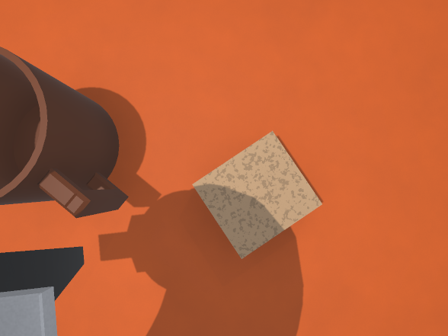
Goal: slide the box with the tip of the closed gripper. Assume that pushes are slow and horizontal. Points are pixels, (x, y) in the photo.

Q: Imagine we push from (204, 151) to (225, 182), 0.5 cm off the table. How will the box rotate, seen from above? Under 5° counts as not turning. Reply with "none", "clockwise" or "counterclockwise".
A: counterclockwise

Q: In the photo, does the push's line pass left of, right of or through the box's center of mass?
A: Left of it

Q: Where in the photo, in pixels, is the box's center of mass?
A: (255, 193)

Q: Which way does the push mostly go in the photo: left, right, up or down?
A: down
